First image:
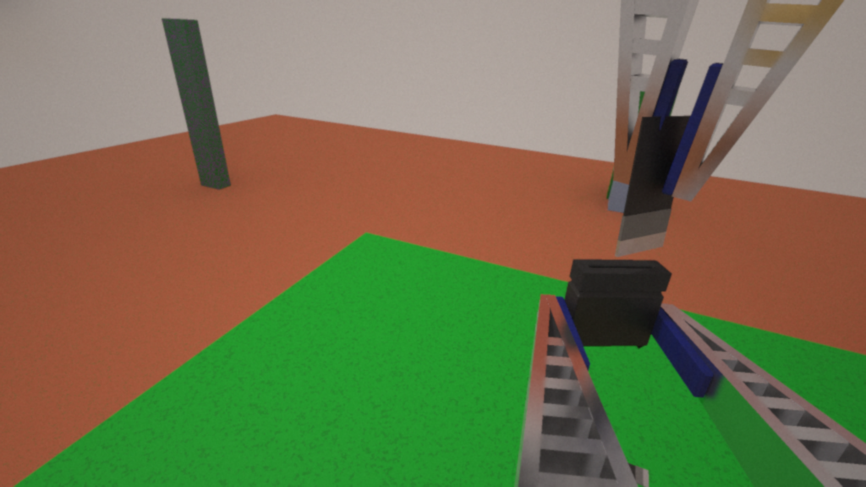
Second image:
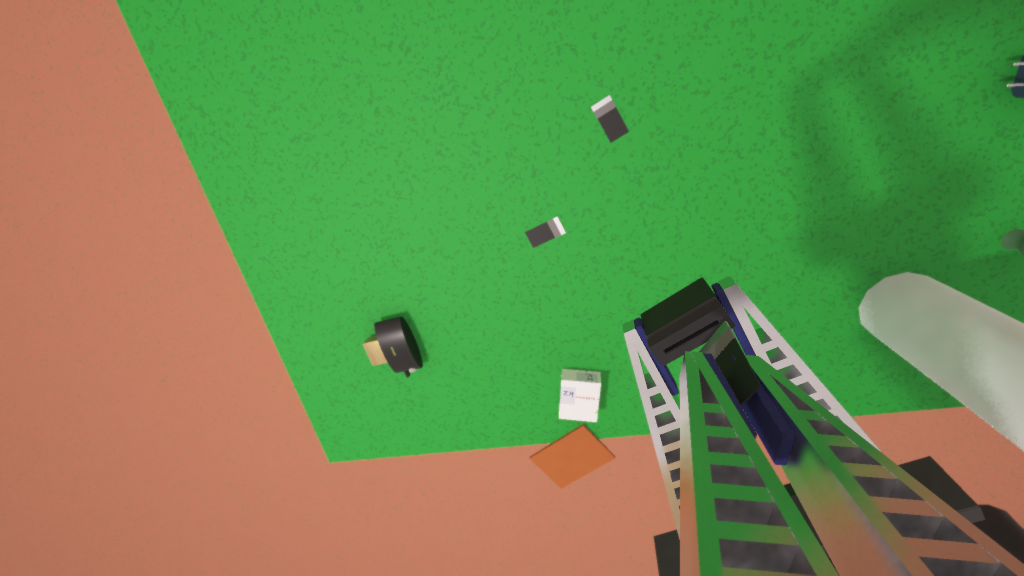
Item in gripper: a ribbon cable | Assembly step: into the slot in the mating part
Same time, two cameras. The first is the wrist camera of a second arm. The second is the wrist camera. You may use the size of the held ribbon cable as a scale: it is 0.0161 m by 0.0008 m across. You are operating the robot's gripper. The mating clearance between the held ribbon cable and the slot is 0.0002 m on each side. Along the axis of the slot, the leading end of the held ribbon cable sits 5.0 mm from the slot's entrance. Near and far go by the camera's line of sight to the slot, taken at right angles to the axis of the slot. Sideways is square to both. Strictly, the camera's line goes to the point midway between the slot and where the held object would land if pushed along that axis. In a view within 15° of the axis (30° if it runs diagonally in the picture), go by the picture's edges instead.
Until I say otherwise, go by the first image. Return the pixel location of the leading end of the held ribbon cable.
[639, 251]

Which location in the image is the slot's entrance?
[621, 266]

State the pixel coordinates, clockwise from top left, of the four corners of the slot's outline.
[588, 264], [651, 265], [654, 267], [590, 267]

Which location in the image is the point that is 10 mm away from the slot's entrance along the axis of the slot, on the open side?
[631, 230]

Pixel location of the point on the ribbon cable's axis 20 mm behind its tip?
[657, 169]

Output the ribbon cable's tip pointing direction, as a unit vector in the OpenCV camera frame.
[-0.01, 0.93, 0.36]

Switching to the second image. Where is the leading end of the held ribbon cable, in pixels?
[706, 344]

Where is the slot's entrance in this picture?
[691, 337]

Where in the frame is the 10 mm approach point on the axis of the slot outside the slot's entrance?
[699, 355]

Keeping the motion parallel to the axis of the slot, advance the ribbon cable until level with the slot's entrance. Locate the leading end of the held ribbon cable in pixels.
[702, 335]

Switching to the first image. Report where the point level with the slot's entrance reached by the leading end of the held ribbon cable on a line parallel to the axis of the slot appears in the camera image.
[634, 268]

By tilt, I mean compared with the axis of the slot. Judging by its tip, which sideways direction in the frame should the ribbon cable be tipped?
Left

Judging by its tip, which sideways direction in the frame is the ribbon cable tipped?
Right

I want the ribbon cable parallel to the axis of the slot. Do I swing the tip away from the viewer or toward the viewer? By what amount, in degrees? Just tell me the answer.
away, 3 degrees

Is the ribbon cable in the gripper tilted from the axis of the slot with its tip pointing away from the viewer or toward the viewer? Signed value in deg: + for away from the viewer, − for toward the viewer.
-3

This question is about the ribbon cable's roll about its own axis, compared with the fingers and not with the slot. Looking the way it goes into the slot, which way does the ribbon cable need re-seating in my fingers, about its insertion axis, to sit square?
Counterclockwise

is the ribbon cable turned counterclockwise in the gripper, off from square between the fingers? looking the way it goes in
no

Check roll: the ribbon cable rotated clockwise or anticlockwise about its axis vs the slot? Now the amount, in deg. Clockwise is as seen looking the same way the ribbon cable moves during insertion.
anticlockwise, 23 degrees

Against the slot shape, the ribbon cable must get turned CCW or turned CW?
CW
